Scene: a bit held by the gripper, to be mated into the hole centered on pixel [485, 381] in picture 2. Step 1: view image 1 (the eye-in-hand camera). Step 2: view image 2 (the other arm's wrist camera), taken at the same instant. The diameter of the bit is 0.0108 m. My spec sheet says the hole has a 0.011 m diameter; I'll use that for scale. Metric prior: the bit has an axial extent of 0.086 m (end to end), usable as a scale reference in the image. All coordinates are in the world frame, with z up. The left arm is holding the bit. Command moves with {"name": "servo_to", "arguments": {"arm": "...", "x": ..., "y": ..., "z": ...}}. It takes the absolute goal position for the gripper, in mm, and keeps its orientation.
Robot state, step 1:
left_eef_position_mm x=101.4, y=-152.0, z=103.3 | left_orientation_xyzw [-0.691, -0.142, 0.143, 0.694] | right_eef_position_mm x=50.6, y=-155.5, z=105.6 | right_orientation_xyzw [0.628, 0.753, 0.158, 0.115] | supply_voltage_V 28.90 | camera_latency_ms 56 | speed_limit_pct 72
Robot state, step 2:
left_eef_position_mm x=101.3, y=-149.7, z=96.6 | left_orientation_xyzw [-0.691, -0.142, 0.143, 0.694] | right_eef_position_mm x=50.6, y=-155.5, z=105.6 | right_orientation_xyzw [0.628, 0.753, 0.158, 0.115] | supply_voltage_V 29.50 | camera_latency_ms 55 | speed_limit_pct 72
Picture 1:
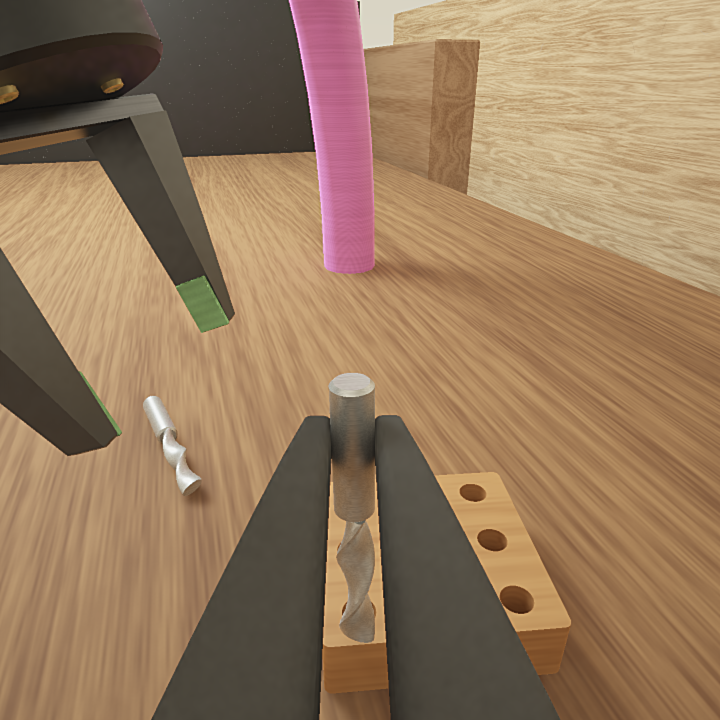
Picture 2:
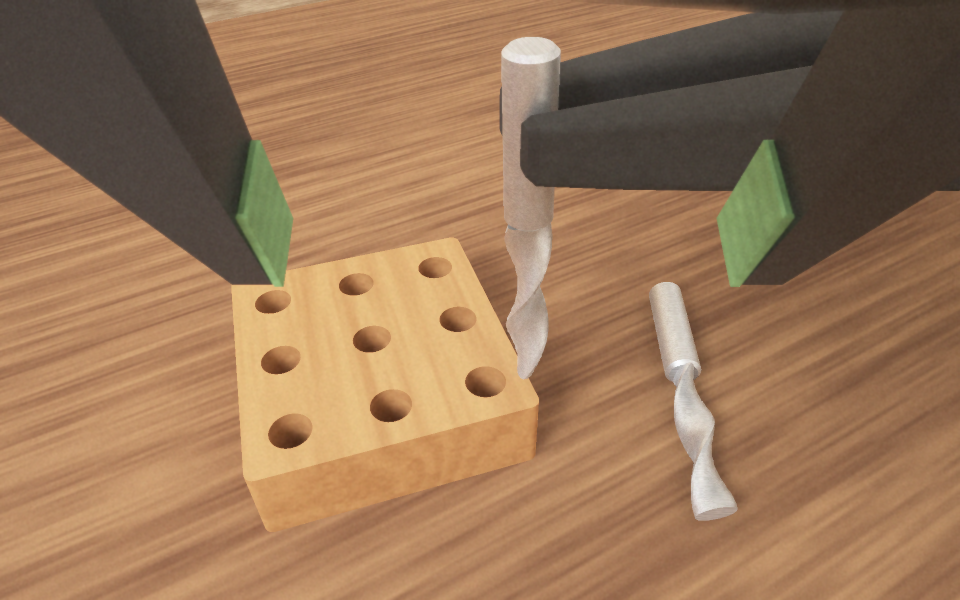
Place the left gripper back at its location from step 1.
{"name": "servo_to", "arguments": {"arm": "left", "x": 101.4, "y": -152.0, "z": 103.3}}

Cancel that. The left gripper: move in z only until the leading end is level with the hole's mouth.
{"name": "servo_to", "arguments": {"arm": "left", "x": 101.3, "y": -149.7, "z": 92.0}}

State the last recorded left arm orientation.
[-0.691, -0.142, 0.143, 0.694]
